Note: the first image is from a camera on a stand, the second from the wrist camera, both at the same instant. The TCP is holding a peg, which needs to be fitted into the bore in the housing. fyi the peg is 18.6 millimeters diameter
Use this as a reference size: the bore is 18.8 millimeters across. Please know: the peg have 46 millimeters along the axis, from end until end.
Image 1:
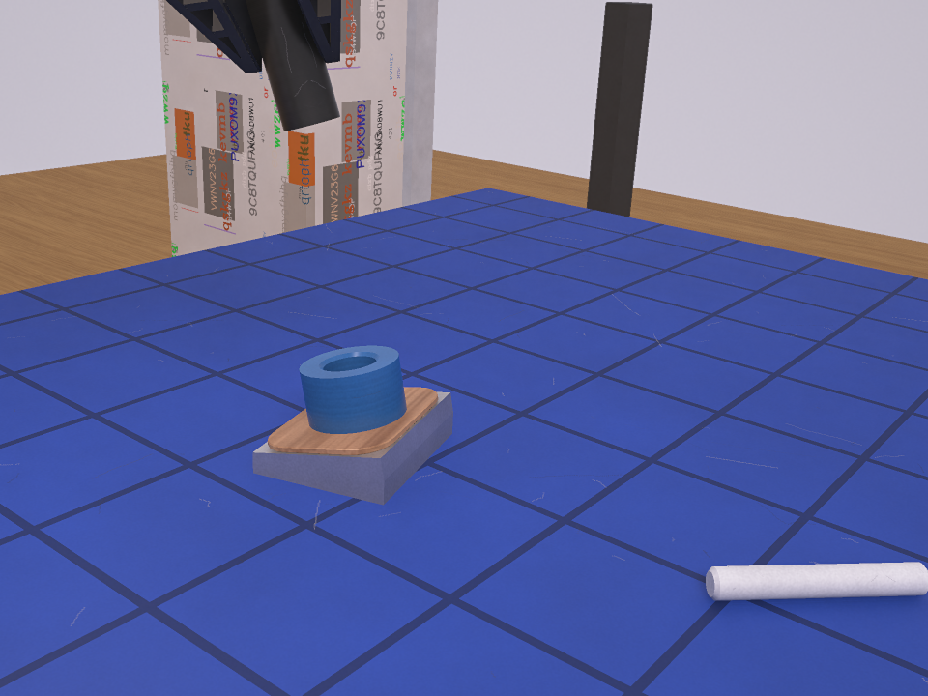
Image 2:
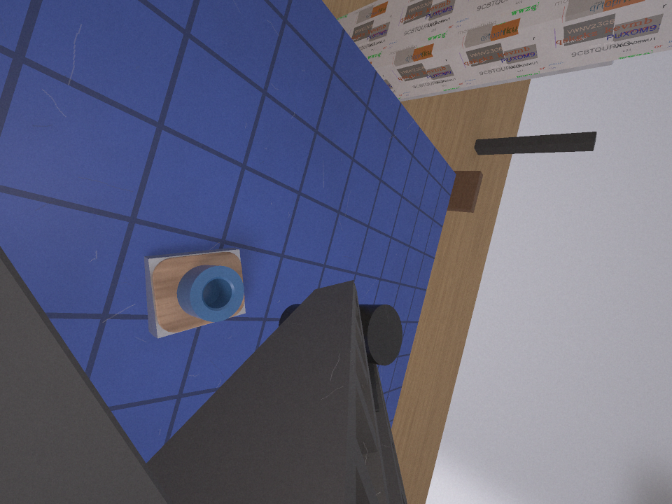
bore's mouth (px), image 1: (349, 361)
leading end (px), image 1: (312, 124)
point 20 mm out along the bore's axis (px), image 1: (340, 306)
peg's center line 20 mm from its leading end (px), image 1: (294, 60)
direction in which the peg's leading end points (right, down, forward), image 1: [0.24, 0.93, 0.27]
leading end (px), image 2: (296, 325)
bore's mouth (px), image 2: (219, 293)
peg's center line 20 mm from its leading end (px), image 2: (329, 329)
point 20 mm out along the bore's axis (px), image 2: (235, 296)
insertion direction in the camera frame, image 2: [-0.74, 0.01, 0.67]
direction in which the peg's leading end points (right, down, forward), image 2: [-0.71, 0.12, 0.70]
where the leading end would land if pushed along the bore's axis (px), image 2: (208, 303)
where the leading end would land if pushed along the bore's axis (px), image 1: (352, 368)
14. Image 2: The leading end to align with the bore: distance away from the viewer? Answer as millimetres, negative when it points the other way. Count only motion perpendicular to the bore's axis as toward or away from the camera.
4.4
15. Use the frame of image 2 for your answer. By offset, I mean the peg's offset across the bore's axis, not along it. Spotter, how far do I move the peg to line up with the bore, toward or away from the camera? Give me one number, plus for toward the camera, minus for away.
-4.4 mm
